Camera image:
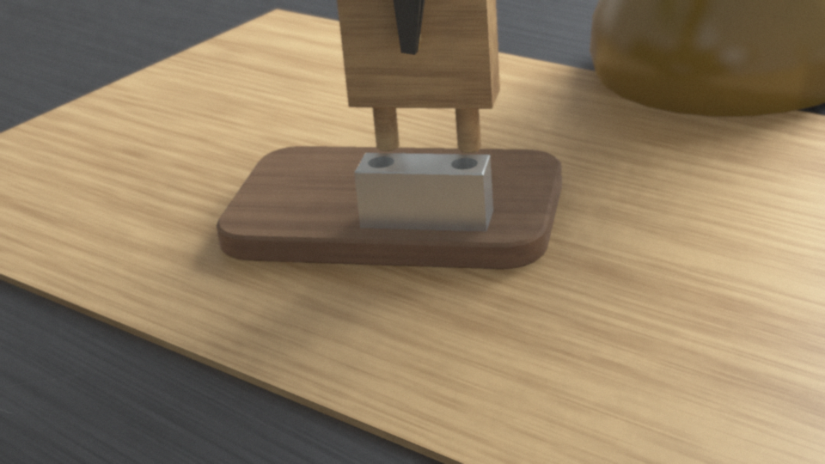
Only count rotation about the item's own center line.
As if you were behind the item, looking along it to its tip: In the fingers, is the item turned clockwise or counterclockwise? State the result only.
Counterclockwise

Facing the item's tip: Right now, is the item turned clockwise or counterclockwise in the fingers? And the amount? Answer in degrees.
6° clockwise

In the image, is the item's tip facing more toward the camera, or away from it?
Away
